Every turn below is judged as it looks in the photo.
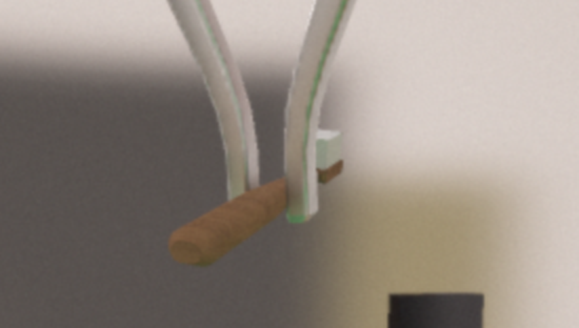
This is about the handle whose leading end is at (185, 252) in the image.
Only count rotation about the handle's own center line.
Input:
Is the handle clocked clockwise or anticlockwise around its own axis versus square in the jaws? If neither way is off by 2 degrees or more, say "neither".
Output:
Clockwise
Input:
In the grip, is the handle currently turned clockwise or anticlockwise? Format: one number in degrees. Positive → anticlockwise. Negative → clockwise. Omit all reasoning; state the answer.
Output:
-9
